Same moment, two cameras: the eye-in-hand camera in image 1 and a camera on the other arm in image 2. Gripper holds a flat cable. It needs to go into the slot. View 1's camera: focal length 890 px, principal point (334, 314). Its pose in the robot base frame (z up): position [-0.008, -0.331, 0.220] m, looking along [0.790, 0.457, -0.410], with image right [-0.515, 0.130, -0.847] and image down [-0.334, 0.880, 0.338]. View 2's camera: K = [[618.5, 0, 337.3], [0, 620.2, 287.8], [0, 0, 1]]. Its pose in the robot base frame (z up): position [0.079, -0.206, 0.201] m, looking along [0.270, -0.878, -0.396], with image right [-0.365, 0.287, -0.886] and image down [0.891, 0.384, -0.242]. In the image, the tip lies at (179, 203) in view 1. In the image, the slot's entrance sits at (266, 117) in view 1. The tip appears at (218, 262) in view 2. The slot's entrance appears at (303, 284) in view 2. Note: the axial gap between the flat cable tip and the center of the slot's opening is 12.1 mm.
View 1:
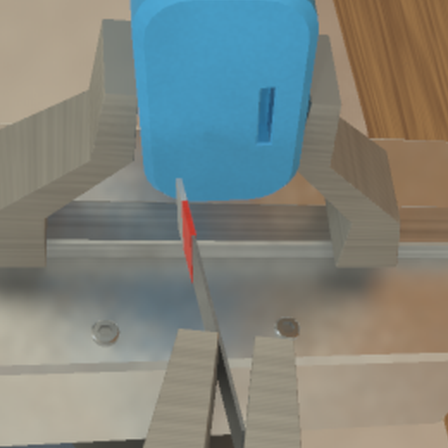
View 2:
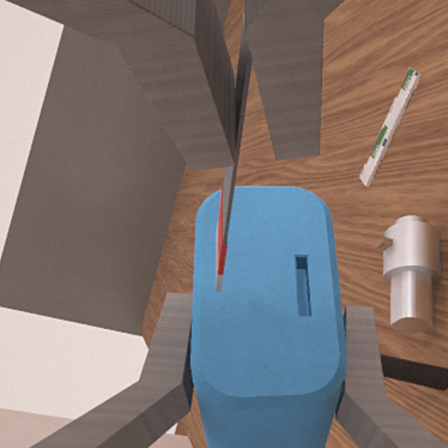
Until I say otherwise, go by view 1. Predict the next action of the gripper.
Swing the flat cable's back end 8° left and 3° farther from the camera, pivoting on its tip. Move the flat cable 13.5 mm right and 2.4 mm closer to the camera. Then push it straight in.

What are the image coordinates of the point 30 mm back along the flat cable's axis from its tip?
(226, 388)

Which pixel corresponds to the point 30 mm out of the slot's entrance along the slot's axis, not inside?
(291, 294)

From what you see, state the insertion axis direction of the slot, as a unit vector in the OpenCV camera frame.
[-0.15, -0.87, 0.48]

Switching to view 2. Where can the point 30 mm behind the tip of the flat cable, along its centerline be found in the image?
(241, 87)

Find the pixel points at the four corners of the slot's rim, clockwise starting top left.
(296, 256), (307, 256), (311, 315), (299, 315)

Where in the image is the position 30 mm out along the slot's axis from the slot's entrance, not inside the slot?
(318, 156)

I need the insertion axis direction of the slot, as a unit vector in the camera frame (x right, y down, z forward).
[-0.11, 0.53, 0.84]

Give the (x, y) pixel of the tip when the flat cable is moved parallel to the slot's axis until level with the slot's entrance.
(222, 305)

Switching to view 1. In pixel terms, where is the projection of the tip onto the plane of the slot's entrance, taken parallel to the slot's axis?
(174, 136)

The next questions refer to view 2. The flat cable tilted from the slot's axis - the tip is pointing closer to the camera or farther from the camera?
closer

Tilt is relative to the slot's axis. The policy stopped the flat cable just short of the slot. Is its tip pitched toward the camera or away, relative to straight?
Its tip is pitched toward the camera.
